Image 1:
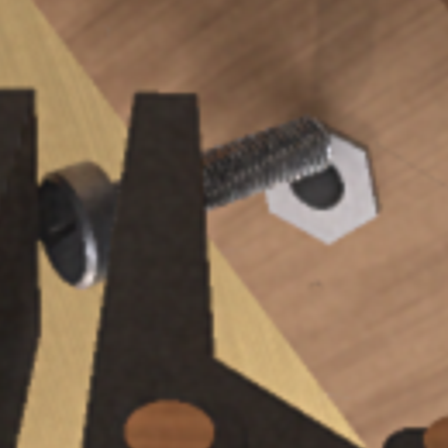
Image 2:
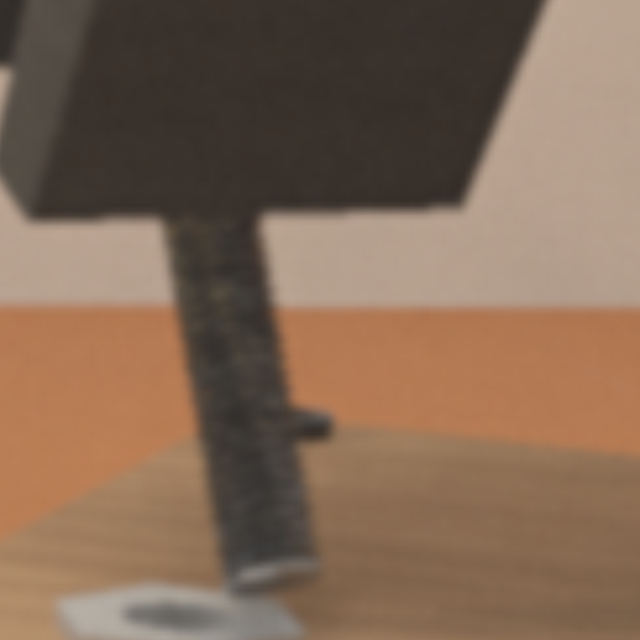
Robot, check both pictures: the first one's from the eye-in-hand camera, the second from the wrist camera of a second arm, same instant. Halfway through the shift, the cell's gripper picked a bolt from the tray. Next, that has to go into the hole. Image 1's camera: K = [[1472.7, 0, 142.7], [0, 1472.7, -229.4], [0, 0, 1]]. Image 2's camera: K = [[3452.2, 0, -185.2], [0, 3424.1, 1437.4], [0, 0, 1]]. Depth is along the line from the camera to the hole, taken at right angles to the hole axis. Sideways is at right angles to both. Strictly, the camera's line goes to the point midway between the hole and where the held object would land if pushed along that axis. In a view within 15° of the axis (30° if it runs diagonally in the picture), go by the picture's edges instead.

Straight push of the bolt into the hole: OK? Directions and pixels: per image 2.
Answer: No. Tilt the bolt's rear end 14° right and 26° to the near side, pivoting on its tip. Shift the bolt 4.3 mm left and 2.1 mm to the near side. Then slide it straight in.
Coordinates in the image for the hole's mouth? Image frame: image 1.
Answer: (315, 182)
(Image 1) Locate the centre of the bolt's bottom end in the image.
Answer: (315, 142)
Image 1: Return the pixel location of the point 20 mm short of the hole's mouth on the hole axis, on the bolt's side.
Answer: (225, 300)
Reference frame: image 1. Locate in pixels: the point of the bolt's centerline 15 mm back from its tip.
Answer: (176, 190)
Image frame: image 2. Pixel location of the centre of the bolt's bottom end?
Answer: (273, 584)
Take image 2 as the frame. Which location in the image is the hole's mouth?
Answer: (179, 616)
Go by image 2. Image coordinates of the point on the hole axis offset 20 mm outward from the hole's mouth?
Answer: (214, 168)
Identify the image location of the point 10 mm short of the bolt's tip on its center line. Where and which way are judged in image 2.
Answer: (238, 376)
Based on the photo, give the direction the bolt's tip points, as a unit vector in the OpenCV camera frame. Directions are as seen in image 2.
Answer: [0.17, 0.99, 0.00]
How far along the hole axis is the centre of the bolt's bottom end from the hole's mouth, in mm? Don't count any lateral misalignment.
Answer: 1.3 mm
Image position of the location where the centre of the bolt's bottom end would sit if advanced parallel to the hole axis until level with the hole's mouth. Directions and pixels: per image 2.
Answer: (271, 610)
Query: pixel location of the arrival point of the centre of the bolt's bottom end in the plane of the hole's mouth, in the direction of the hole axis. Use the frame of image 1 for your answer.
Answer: (320, 135)
